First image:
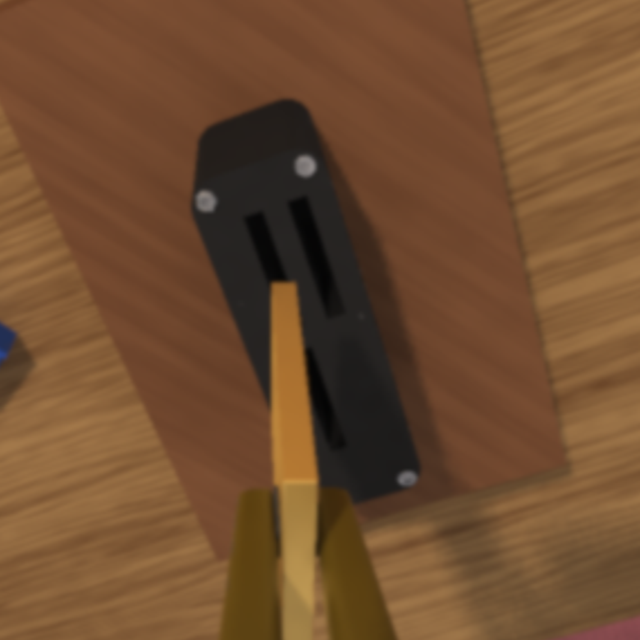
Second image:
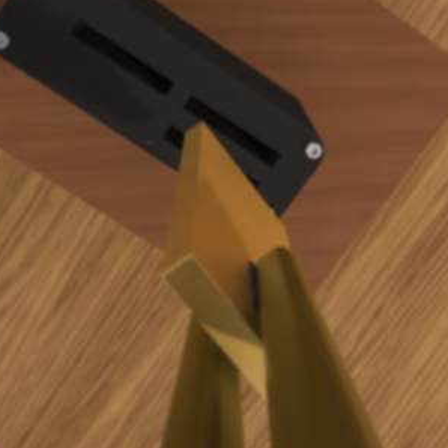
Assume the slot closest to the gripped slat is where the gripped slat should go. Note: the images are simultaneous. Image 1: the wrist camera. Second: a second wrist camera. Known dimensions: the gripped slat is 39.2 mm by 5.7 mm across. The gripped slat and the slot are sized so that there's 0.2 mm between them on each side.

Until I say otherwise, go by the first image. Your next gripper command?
Turn the gripped slat 19° counterclockwise, as seen from its back end. Then slide it straight in.
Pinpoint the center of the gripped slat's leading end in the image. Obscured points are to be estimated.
(282, 354)
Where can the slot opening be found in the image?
(274, 273)
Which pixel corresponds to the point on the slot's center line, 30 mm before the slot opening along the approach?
(279, 317)
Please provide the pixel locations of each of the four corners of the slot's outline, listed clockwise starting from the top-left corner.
(242, 217), (262, 210), (304, 326), (285, 332)
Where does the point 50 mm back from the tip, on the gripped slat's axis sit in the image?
(291, 468)
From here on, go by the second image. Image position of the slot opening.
(232, 131)
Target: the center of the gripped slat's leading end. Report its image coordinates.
(236, 180)
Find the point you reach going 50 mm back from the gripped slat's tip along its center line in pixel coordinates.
(244, 263)
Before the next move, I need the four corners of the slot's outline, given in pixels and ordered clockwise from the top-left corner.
(191, 94), (281, 154), (272, 167), (182, 108)
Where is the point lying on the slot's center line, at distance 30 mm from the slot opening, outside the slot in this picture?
(234, 157)
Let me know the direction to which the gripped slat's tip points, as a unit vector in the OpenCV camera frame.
[-0.04, -0.17, 0.98]
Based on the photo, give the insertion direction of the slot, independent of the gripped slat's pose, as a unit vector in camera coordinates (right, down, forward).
[-0.04, -0.19, 0.98]
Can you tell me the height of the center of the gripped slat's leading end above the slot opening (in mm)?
51.5 mm
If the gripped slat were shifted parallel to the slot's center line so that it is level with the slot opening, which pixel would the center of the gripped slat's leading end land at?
(232, 131)
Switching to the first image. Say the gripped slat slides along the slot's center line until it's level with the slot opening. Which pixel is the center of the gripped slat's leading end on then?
(274, 273)
